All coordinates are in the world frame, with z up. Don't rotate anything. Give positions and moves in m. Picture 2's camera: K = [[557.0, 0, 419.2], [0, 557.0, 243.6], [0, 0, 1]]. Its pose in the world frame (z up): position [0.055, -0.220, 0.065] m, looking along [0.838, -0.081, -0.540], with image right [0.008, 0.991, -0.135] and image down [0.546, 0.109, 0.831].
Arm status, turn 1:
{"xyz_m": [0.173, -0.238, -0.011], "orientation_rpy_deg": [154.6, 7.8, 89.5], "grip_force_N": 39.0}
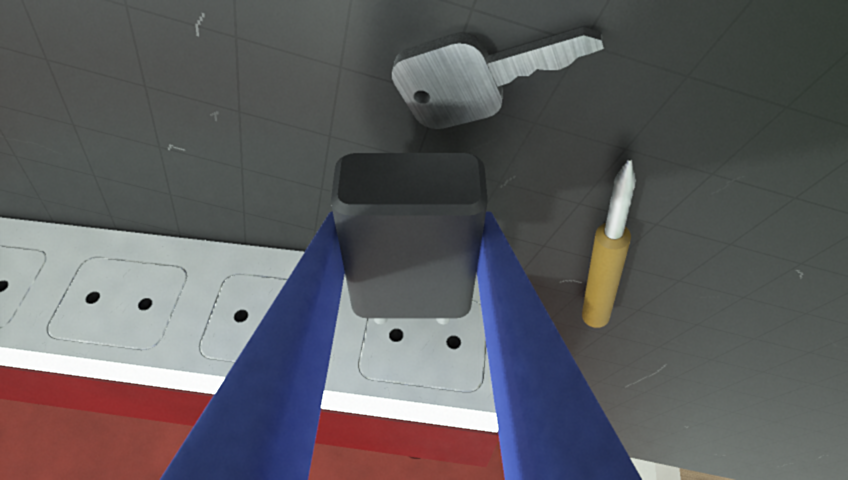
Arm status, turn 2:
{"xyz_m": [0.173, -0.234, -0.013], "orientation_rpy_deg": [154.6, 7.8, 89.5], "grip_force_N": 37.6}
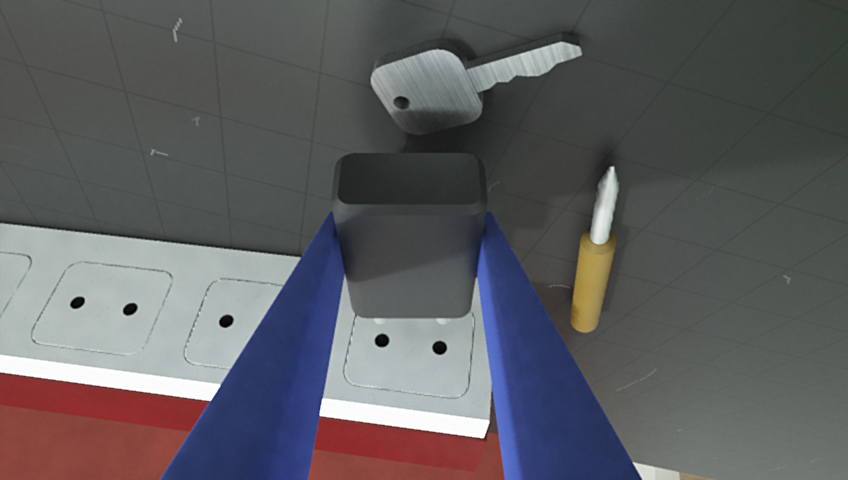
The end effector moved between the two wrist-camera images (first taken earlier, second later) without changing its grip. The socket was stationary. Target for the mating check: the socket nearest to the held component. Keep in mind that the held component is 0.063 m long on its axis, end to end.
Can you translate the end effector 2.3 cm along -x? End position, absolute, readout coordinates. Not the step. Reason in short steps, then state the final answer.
Now at [0.173, -0.234, -0.013]
Move by [-0.023, 0.000, 0.000]
x: 0.173 - 0.023 = 0.150
y: -0.234 + 0.000 = -0.234
z: -0.013 + 0.000 = -0.013
=> [0.150, -0.234, -0.013]
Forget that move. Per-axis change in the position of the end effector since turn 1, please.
[0.000, 0.004, -0.002]
